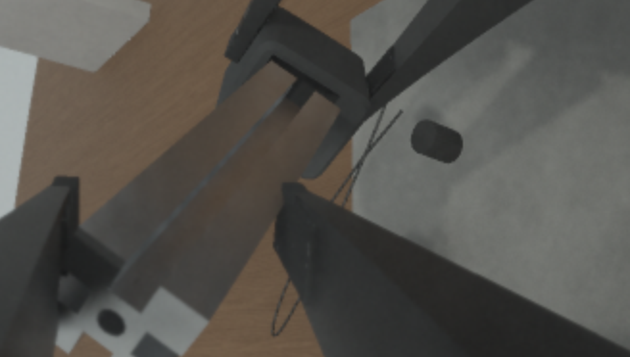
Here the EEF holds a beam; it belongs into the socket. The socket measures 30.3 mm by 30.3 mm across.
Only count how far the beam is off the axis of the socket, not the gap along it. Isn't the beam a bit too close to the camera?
Yes
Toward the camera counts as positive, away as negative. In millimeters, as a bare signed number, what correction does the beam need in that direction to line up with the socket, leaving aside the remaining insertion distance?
-2.5
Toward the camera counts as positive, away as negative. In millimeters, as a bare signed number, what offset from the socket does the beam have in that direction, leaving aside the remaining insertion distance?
2.5
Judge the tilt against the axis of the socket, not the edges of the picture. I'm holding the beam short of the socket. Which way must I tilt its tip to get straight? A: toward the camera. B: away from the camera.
A
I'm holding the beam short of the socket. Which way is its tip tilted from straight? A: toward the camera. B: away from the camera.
B
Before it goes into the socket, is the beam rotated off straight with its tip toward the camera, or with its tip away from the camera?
It's rotated with its tip away from the camera.
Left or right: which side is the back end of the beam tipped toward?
Left
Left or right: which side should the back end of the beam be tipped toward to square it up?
Right
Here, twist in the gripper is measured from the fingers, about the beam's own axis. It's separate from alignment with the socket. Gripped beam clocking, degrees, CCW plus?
-26°
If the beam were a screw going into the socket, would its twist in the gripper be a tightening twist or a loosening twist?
It would be a tightening twist of 26 degrees.
